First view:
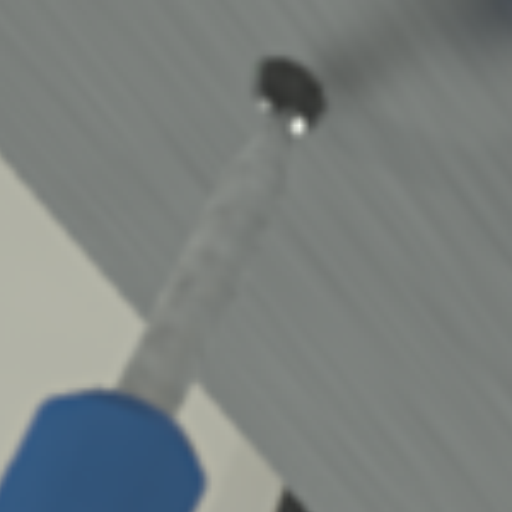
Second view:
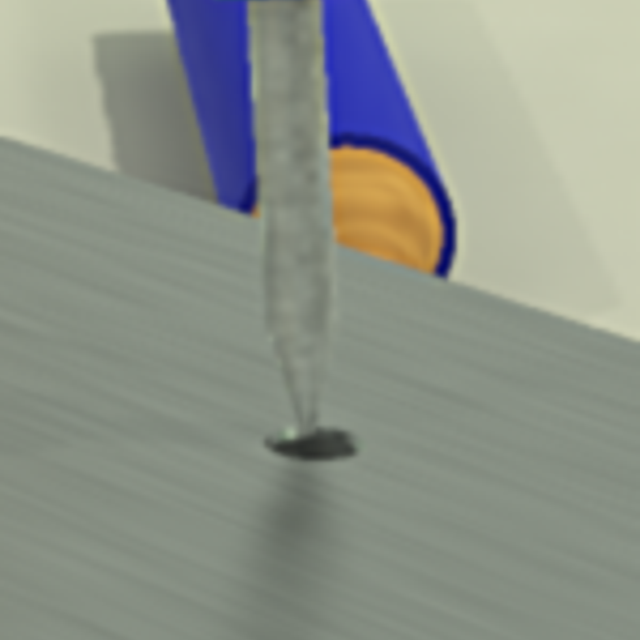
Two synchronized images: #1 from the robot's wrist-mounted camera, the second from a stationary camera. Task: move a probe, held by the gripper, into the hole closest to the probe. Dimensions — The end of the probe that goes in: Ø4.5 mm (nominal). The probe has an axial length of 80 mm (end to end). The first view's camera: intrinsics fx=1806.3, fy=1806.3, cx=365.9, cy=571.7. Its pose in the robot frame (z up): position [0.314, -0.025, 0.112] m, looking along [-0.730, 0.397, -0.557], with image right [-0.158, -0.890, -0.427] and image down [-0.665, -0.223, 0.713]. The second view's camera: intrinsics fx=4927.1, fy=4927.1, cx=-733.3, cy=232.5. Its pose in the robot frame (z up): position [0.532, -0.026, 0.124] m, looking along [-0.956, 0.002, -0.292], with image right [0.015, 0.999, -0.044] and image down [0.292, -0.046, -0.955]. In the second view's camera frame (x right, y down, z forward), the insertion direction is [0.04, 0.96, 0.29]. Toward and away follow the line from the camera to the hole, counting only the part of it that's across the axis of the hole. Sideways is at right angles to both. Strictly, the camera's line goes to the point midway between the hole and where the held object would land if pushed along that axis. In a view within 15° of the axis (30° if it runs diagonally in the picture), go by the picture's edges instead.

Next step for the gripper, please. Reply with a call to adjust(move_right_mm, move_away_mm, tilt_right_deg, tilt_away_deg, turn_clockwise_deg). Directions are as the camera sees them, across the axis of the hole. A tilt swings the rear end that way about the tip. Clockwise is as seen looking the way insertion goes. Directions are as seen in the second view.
adjust(0.4, -1.1, 4, -13, 0)
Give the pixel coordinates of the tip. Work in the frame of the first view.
(291, 109)
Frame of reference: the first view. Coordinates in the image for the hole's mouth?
(288, 93)
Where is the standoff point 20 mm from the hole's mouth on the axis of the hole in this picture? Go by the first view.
(148, 268)
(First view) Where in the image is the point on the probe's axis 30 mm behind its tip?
(118, 457)
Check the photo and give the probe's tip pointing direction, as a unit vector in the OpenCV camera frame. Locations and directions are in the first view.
[0.36, -0.85, 0.38]
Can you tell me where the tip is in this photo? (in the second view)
(308, 434)
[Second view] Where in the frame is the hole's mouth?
(314, 443)
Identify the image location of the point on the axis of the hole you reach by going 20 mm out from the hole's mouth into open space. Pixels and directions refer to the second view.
(320, 134)
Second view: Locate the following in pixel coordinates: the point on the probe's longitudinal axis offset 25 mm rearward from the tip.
(286, 34)
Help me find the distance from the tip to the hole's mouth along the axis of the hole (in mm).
0.2 mm
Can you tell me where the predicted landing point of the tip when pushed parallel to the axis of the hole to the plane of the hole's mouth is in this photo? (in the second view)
(308, 438)
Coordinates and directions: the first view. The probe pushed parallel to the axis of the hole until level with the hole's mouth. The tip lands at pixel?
(292, 107)
